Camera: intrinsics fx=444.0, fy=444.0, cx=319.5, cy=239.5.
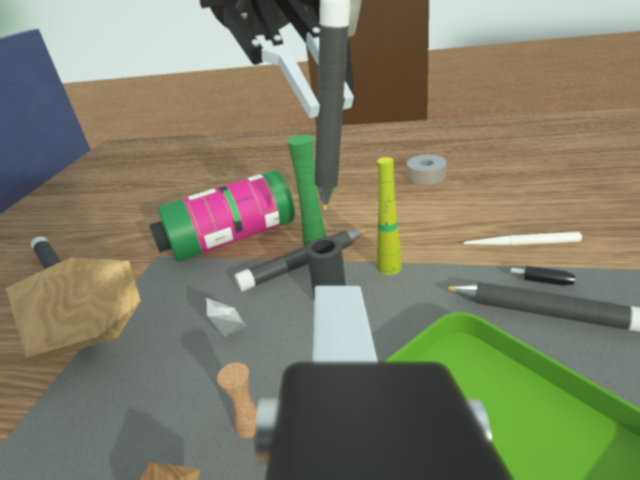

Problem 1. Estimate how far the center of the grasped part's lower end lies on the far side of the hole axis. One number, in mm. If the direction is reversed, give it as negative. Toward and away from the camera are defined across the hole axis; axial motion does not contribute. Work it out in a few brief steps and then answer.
Leading end at [324, 209], hole at [323, 246]
Gap along the axis ≈ 34.7 mm
Pushed straight in, it lands at [329, 248]
Its miss has a component of 2.7 px nearer to the camera
Scale that way ≈ 0.74 px/mm
Offset = 2.7 / 0.74 = 3.6 mm
Answer: -3.6
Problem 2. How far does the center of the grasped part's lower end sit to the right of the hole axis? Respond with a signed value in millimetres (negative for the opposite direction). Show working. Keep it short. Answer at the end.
Leading end at [324, 209], hole at [323, 246]
Gap along the axis ≈ 34.7 mm
Pushed straight in, it lands at [329, 248]
Its miss has a component of 6.0 px to the right
Scale that way ≈ 1.3 px/mm
Offset = 6.0 / 1.3 = 4.6 mm
Answer: 4.6
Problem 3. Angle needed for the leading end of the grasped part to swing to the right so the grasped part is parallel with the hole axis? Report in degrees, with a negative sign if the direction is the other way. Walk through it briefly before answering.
Leading end at [324, 209]
50 mm back along its center line: [328, 143]
If it were straight, that would be at [316, 144]
The difference has a component of 11.7 px to the right
At about 1.52 px/mm, that's 11.7 / 1.52 = 7.7 mm
Its rear end leans asin(7.7 / 50) = 9° that way, so its leading end points to the left
Answer: 9
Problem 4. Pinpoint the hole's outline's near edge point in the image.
[324, 253]
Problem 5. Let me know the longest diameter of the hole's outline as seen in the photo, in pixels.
24 px
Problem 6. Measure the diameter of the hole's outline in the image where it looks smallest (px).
14 px
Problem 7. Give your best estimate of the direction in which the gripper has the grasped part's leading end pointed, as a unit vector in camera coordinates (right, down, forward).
[-0.04, 0.83, 0.56]
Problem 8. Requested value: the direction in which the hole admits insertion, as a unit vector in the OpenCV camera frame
[0.12, 0.82, 0.55]
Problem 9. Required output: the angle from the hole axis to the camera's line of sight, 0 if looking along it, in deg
55°
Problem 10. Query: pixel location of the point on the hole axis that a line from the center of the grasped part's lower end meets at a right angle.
[318, 207]
